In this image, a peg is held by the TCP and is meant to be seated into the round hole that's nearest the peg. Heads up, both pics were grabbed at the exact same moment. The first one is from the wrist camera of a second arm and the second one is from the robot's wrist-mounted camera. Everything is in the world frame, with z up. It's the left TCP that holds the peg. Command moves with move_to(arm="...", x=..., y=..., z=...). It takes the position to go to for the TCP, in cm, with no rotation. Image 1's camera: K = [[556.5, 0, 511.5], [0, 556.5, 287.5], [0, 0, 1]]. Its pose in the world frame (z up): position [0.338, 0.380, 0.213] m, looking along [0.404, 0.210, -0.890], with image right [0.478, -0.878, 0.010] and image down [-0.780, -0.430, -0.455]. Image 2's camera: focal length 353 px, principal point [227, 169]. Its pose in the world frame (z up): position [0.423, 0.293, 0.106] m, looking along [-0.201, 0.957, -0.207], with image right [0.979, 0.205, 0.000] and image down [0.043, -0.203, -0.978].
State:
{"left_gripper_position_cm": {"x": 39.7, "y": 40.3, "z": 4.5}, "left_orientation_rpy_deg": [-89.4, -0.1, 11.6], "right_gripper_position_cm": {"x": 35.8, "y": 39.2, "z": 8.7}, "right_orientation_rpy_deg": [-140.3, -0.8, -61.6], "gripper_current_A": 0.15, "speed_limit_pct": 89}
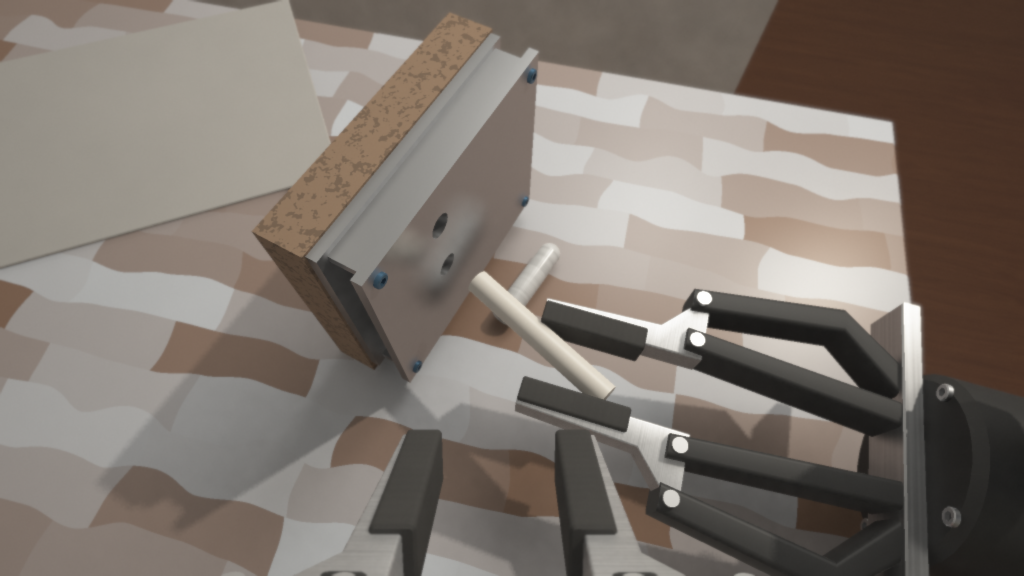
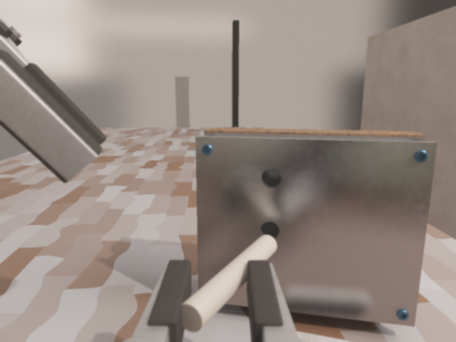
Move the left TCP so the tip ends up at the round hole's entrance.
move_to(arm="left", x=39.7, y=41.5, z=4.7)
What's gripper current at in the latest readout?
0.15 A
